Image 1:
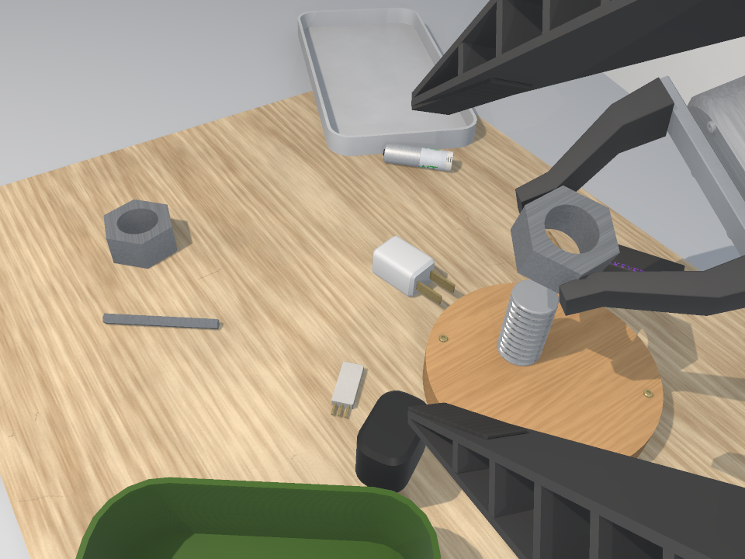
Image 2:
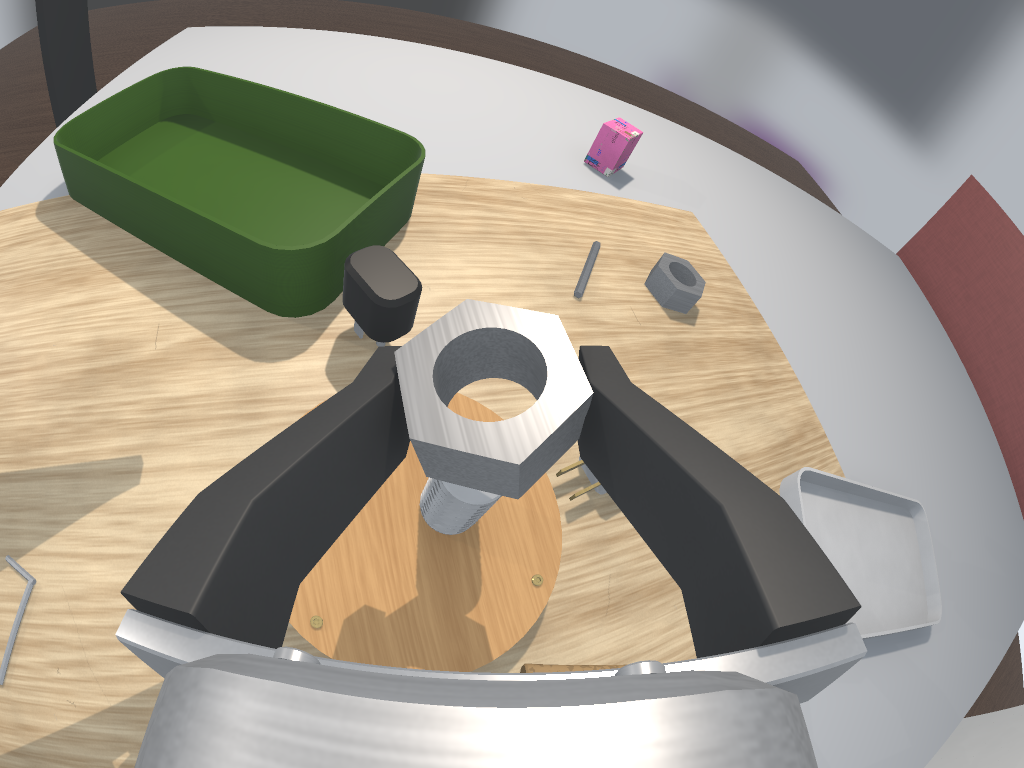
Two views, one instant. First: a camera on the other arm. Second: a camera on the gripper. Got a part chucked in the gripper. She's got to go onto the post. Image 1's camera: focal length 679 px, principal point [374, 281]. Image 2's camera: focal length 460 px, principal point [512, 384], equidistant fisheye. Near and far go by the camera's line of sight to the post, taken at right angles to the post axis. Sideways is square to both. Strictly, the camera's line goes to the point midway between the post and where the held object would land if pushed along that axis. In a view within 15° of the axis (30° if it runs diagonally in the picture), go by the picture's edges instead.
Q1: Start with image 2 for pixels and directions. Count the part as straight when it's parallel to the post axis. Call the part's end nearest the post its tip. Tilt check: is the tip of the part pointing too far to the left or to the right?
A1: right
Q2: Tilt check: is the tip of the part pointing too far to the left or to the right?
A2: right
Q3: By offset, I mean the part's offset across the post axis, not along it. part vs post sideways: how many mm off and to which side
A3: 3.9 mm, left
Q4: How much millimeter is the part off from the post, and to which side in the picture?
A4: 3.9 mm to the left
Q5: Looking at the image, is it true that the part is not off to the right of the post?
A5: Yes
